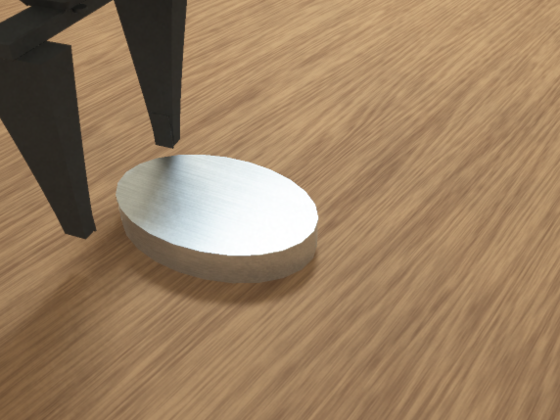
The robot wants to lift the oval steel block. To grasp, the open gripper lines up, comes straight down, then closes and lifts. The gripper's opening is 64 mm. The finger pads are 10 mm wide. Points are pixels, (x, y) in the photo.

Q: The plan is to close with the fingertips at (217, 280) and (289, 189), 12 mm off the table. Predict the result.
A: A finger hits the oval steel block on the way in.
